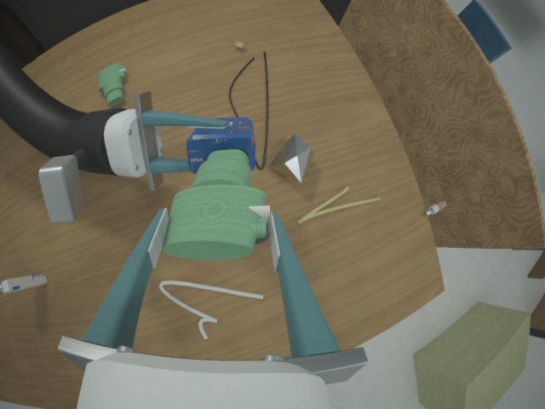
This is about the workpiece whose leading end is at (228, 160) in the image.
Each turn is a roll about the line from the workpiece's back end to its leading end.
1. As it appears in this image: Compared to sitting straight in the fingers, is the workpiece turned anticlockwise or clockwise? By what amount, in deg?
Anticlockwise, 9°
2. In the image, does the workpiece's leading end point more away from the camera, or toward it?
Away
